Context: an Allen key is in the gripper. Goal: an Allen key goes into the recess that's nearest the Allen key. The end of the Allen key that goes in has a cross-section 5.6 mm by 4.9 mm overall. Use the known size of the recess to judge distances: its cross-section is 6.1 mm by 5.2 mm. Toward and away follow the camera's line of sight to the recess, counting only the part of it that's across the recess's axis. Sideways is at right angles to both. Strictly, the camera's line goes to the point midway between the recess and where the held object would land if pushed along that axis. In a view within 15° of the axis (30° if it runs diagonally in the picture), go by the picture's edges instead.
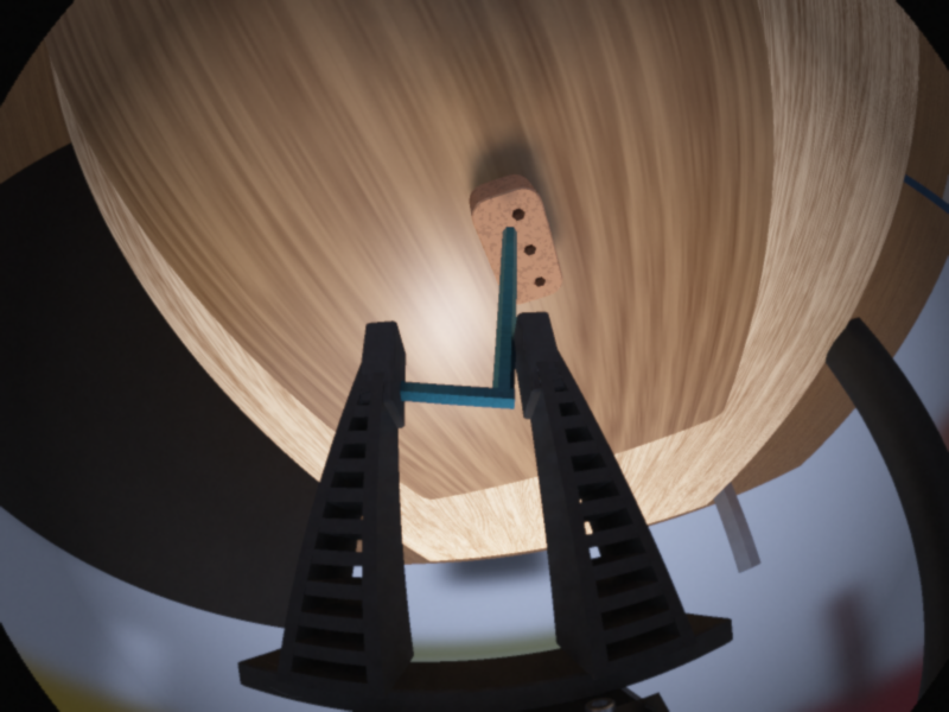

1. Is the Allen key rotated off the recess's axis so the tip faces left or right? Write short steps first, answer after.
Tip at (509, 231)
50 mm back along its center line: (506, 330)
If it were straight, that would be at (537, 308)
The difference has a component of 38.5 px left
At about 3.69 px/mm, that's 38.5 / 3.69 = 10.4 mm
Its back end leans asin(10.4 / 50) = 12° that way, so its tip points right
=> right
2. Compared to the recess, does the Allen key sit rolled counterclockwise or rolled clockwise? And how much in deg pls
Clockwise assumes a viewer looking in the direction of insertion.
clockwise, 20 degrees
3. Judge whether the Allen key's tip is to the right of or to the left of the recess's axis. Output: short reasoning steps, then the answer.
Tip at (509, 231), recess at (518, 214)
Gap along the axis ≈ 13.2 mm
Pushed straight in, it lands at (505, 218)
Its miss has a component of 13.9 px left
Scale that way ≈ 2.41 px/mm
Offset = 13.9 / 2.41 = 5.8 mm
=> left
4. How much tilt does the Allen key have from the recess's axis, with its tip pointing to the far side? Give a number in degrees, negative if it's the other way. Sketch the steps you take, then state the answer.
Tip at (509, 231)
50 mm back along its center line: (506, 330)
If it were straight, that would be at (537, 308)
The difference has a component of 12.8 px to the far side
At about 2.88 px/mm, that's 12.8 / 2.88 = 4.4 mm
Its back end leans asin(4.4 / 50) = 5° that way, so its tip points to the near side
=> -5
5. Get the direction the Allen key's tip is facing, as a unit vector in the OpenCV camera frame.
[0.07, -0.82, 0.57]
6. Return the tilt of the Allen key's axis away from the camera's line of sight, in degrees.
33 degrees
